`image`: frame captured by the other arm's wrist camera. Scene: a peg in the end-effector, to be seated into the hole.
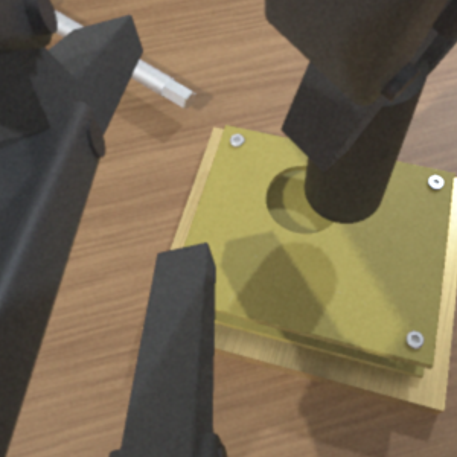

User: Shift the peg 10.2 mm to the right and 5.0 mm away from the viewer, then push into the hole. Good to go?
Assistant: No. That move goes the wrong way. Shift the peg 10.2 mm to the left and 5.0 mm away from the viewer. Then guide it straight in.

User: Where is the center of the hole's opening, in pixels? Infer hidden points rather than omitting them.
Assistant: (304, 198)

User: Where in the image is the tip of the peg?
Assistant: (342, 192)

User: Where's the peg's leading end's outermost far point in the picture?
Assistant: (346, 165)

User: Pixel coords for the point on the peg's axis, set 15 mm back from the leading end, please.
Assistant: (349, 163)

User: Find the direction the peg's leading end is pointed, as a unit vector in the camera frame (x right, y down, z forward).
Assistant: [0.04, 0.51, 0.86]

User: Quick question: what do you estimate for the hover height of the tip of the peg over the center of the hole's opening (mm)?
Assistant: 17.1 mm

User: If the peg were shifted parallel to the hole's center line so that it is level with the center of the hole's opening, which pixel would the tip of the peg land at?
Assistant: (335, 220)

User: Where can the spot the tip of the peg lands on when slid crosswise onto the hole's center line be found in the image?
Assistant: (307, 169)

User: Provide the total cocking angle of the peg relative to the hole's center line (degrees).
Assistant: 0 degrees
